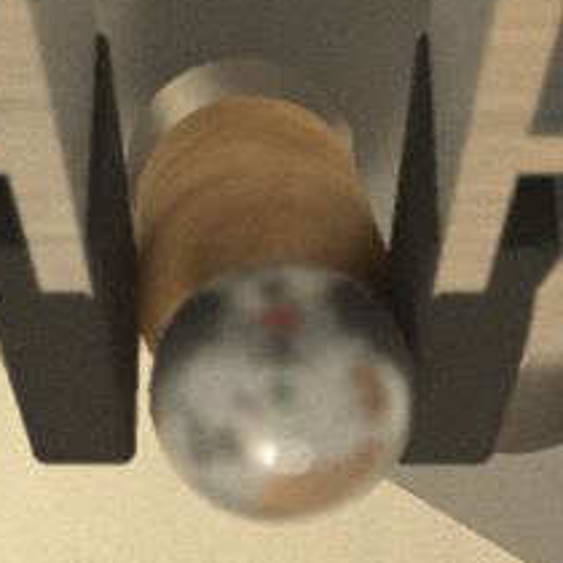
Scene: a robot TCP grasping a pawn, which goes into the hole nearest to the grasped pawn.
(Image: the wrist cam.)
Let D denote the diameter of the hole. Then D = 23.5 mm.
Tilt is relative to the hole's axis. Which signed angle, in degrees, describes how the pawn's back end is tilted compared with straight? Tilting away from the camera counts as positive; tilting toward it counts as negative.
-3°

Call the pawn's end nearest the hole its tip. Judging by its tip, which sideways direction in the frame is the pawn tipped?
Left

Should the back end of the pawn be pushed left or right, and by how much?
Left, 2°

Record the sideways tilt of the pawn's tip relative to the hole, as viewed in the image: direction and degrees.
Left, 2°
